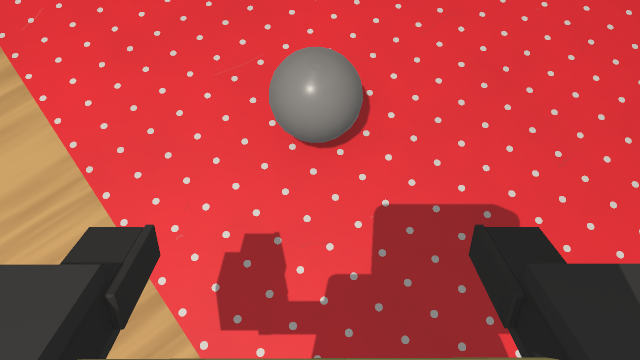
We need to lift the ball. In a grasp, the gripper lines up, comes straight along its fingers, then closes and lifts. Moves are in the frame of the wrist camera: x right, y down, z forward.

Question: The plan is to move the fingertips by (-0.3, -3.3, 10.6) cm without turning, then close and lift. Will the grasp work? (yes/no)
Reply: no

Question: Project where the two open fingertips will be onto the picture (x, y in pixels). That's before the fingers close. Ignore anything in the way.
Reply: (233, 142) and (391, 142)
